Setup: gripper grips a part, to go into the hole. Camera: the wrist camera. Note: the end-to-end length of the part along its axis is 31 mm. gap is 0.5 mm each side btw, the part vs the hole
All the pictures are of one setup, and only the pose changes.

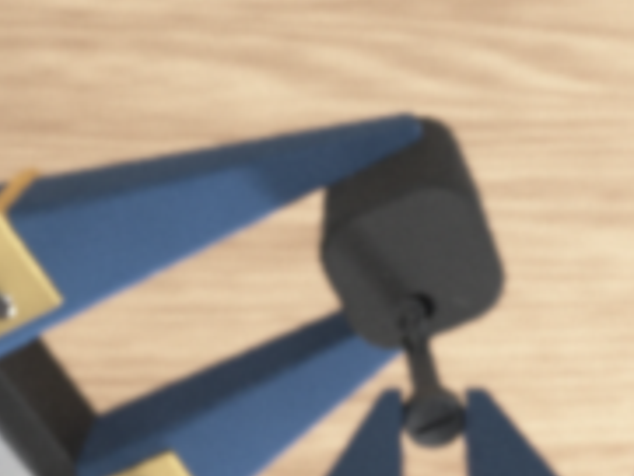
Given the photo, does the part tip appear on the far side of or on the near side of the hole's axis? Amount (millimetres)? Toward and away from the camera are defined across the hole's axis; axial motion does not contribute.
Far side, 0.1 mm

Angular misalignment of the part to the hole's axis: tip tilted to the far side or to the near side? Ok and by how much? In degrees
0°

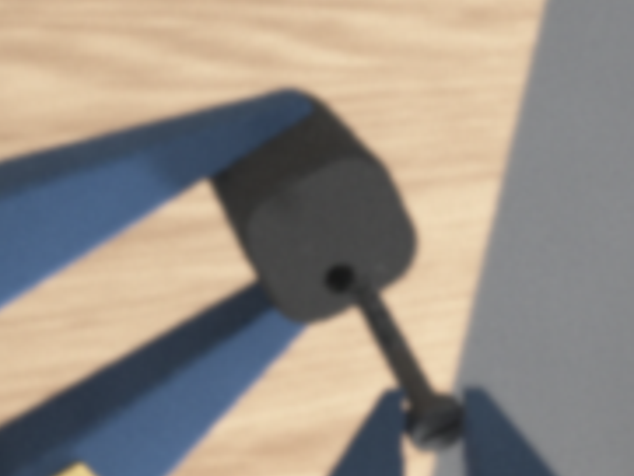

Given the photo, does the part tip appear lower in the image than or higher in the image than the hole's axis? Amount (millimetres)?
Higher, 1.1 mm

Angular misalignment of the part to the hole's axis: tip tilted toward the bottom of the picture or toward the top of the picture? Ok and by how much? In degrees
Up, 9°

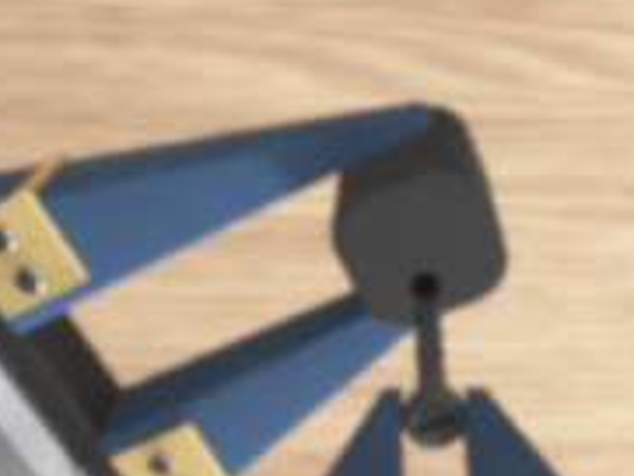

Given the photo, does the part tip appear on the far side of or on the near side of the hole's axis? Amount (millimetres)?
0.0 mm

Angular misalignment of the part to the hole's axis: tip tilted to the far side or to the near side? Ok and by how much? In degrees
0°

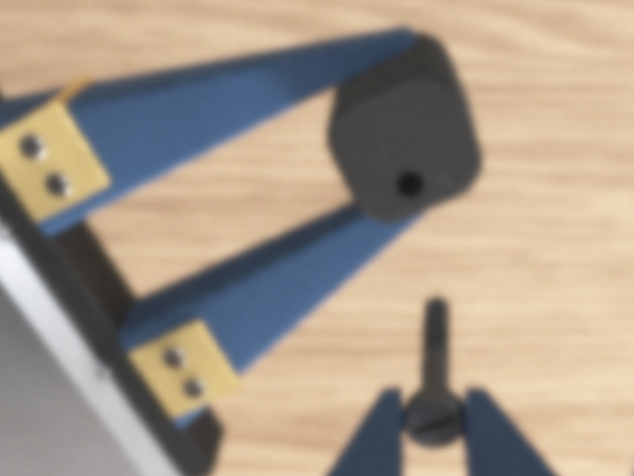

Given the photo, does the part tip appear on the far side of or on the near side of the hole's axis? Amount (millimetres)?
Far side, 6.8 mm

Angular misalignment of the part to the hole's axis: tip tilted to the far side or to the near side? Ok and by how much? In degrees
Near side, 1°

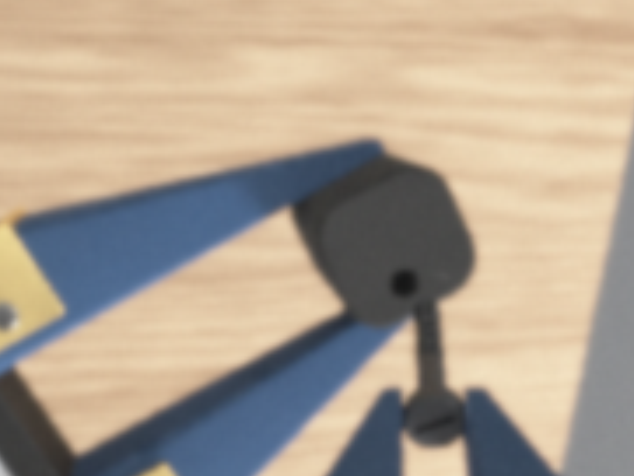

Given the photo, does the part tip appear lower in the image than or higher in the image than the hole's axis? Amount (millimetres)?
Lower, 0.1 mm

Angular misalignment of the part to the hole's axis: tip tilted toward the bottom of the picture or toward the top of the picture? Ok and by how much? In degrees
Up, 13°

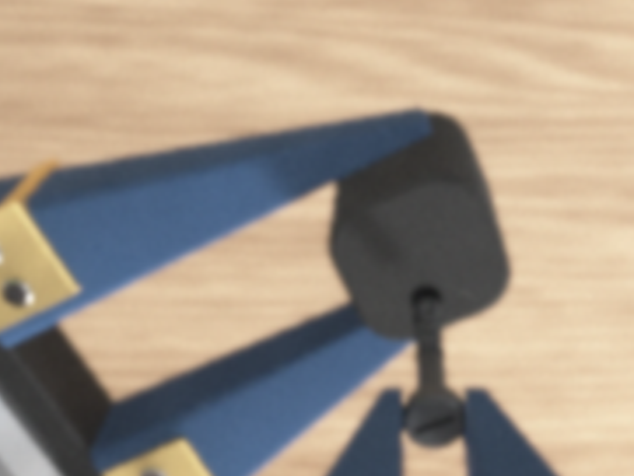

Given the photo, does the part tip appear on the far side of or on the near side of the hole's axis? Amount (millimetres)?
Far side, 0.1 mm

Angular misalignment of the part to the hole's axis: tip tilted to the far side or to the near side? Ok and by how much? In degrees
0°

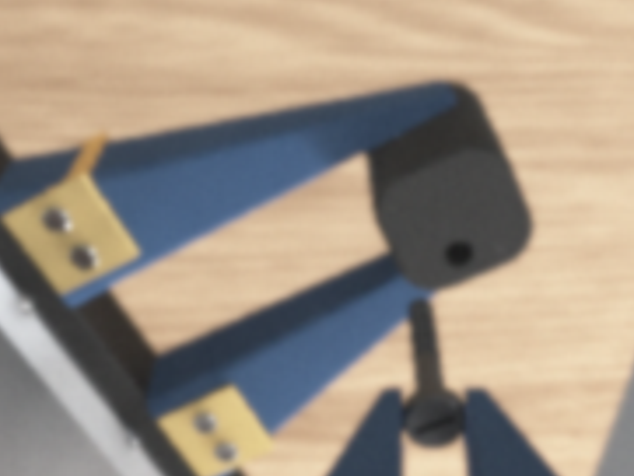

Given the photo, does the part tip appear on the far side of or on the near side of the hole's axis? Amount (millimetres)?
Near side, 5.0 mm

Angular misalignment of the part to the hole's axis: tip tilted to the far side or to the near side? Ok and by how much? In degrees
Far side, 3°

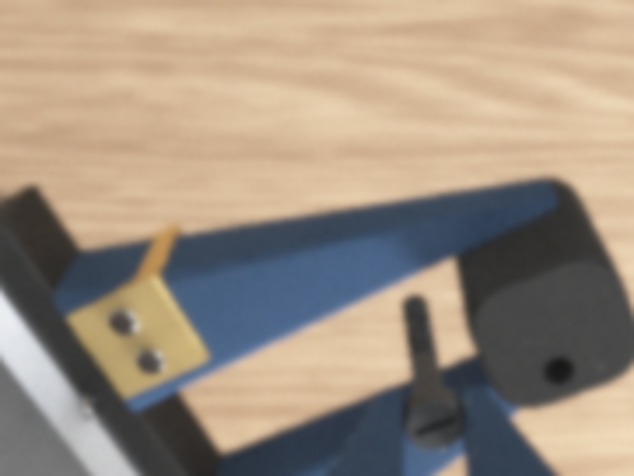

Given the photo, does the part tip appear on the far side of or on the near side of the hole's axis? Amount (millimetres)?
Near side, 17.1 mm

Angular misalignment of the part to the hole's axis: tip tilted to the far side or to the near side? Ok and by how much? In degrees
Near side, 2°
